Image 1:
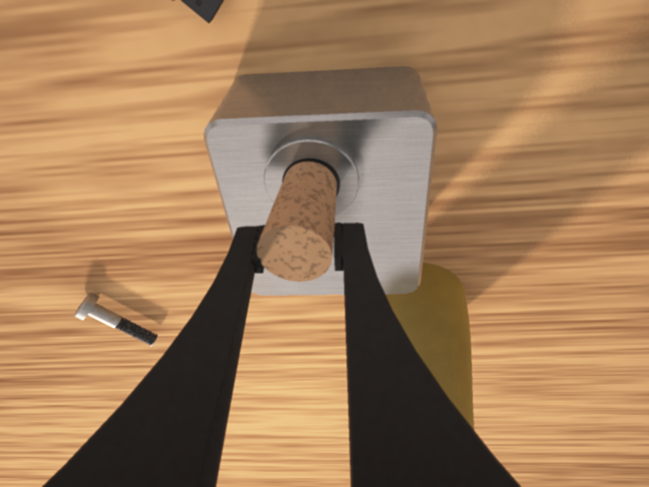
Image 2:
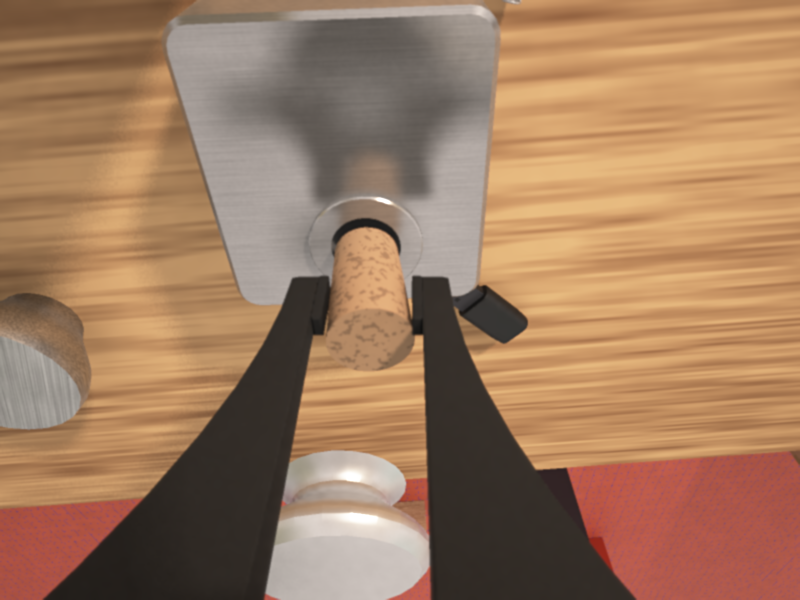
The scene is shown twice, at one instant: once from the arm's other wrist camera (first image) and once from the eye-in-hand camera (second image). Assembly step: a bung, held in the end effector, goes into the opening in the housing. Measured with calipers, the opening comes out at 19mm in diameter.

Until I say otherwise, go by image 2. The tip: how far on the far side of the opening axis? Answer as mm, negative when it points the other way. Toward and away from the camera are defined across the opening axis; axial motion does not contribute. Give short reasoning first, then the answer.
Image 2: tip at [366, 254], opening at [366, 248]
Image 1: tip at [310, 184], opening at [311, 184]
Let g be the gap along the axis, d the offset away from image 2's camera, and s the offset to the right in image 2
s ≈ 0.1 mm
In image 2 it looks 1.7 mm out along the axis: 0.57 g + 0.82 d = 1.7
In image 1 it looks 0.3 mm out along the axis: 0.55 g - 0.83 d + 0.1 s = 0.3
Solving: g = 1.8 mm, d = 0.8 mm
Answer: 0.8
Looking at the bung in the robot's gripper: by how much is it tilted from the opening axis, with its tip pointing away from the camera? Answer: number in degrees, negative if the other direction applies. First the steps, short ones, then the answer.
Tip at [366, 254]
30 mm back along its center line: [370, 331]
If it were straight, that would be at [364, 331]
The difference has a component of 0.5 px closer to the camera
At about 3.18 px/mm, that's 0.5 / 3.18 = 0.2 mm
Its tail end leans asin(0.2 / 30) = 0° that way
Answer: 0
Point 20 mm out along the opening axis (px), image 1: [305, 222]
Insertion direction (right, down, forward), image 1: [0.04, -0.65, 0.76]
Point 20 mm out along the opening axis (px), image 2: [364, 295]
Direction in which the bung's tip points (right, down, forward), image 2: [-0.09, -0.65, 0.76]
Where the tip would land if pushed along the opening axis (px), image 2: [366, 250]
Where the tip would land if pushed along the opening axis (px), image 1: [310, 181]
